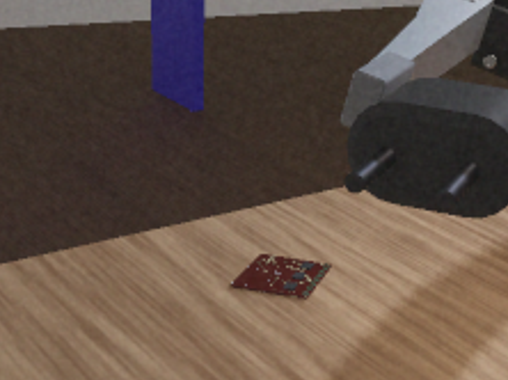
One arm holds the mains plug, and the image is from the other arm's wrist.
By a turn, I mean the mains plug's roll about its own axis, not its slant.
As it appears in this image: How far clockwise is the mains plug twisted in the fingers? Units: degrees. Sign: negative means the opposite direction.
-14
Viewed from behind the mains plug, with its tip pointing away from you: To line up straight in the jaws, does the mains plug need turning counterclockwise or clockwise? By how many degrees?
14 degrees counterclockwise
